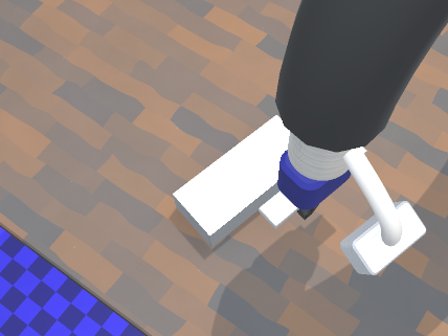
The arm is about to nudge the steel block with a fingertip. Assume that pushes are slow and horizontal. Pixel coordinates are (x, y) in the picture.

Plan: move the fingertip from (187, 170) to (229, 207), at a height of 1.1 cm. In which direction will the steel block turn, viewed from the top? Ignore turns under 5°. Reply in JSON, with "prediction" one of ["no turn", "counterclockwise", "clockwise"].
{"prediction": "counterclockwise"}
